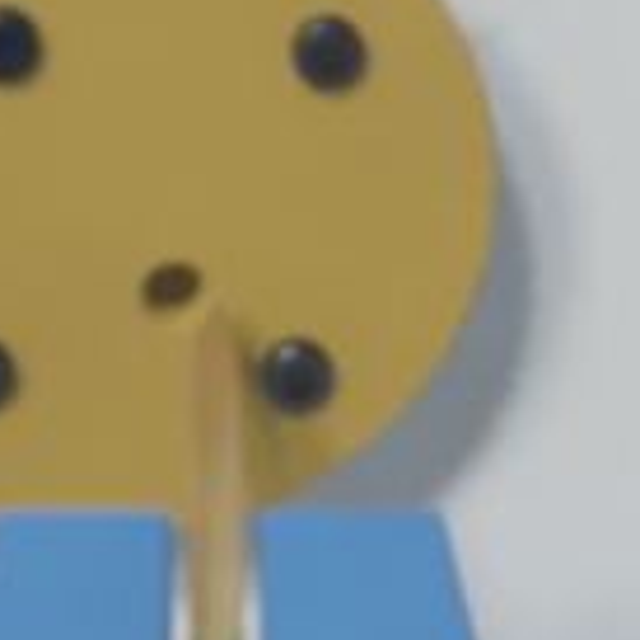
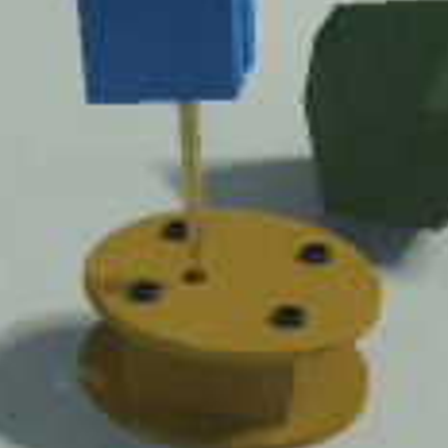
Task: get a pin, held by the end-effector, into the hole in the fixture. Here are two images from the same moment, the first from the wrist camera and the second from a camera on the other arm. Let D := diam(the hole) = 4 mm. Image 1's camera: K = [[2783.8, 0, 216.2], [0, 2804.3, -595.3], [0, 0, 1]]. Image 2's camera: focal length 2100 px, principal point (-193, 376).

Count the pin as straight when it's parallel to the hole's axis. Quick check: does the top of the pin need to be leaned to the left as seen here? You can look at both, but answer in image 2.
No.
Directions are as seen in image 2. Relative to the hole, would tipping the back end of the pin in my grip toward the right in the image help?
Yes
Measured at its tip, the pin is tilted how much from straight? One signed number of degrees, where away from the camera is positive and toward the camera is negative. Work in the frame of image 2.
-10°
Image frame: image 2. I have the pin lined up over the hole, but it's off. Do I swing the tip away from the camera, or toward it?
Away from the camera.
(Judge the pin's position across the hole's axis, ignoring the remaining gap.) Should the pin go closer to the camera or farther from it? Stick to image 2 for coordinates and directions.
Farther
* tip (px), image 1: (216, 304)
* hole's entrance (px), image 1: (174, 296)
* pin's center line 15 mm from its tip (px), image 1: (216, 465)
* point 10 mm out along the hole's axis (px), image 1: (197, 375)
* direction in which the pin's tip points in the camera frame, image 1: [0.00, -0.32, 0.95]
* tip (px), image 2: (196, 265)
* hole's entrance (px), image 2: (191, 275)
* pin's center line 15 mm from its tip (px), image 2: (191, 172)
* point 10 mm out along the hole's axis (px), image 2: (196, 218)
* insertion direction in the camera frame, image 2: [0.02, 0.84, 0.54]
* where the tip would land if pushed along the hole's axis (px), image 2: (195, 282)
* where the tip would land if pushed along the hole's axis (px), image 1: (209, 280)
